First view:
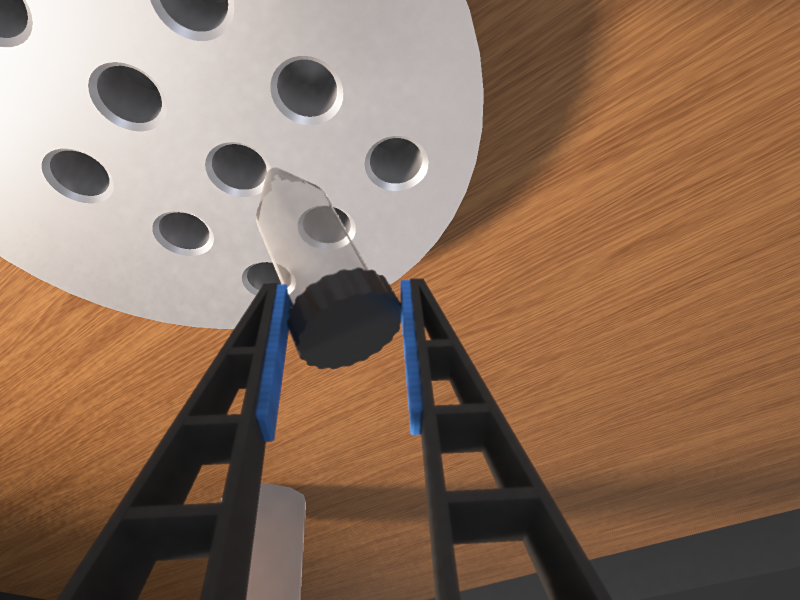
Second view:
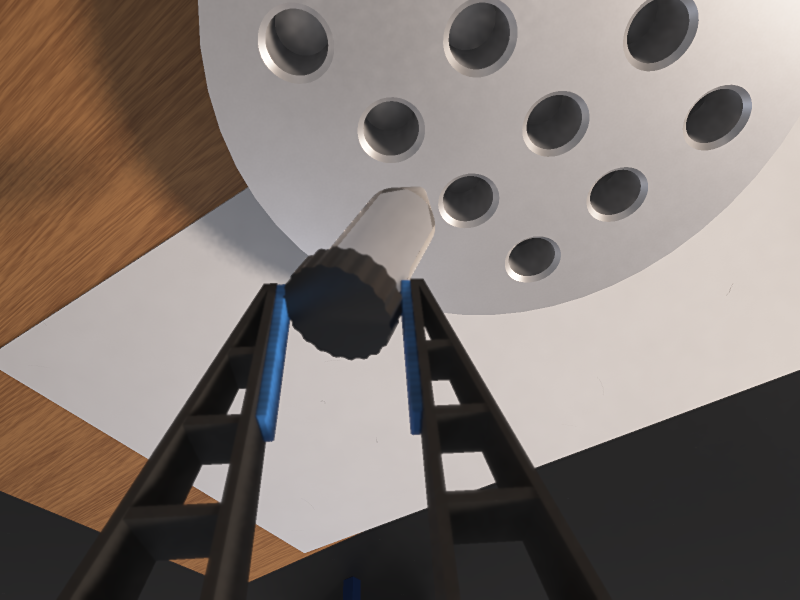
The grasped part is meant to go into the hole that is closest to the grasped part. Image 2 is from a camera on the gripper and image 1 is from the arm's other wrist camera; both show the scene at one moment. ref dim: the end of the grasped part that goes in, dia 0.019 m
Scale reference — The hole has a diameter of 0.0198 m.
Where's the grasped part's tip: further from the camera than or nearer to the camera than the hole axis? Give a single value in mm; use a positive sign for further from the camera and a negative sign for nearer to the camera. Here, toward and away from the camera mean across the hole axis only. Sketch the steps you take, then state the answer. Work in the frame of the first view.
The first view: leading end at [274, 174], hole at [307, 92]
The second view: leading end at [418, 194], hole at [391, 131]
Let g be the gap along the axis, d the offset away from the first view's camera, and s the offset to the right in the first view
s ≈ -5.6 mm
In the first view it looks 22.5 mm out along the axis: 0.45 g + 0.89 d + 0.03 s = 22.5
In the second view it looks 17.7 mm out along the axis: 0.37 g - 0.87 d - 0.33 s = 17.7
Solving: g = 46.9 mm, d = 1.7 mm
Answer: 1.7
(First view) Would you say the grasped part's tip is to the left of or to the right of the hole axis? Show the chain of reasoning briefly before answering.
Leading end at [274, 174], hole at [307, 92]
Gap along the axis ≈ 46.7 mm
Pushed straight in, it lands at [289, 92]
Its miss has a component of 17.4 px to the left
Scale that way ≈ 3.12 px/mm
Offset = 17.4 / 3.12 = 5.6 mm
Answer: Left
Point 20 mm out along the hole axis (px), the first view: [302, 123]
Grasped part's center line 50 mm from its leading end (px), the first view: [338, 304]
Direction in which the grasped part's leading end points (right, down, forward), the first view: [-0.41, -0.70, 0.58]
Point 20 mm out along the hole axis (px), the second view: [394, 155]
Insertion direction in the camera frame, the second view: [-0.05, -0.63, 0.77]
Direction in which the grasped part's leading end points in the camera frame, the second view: [0.31, -0.57, 0.76]
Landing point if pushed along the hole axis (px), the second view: [407, 130]
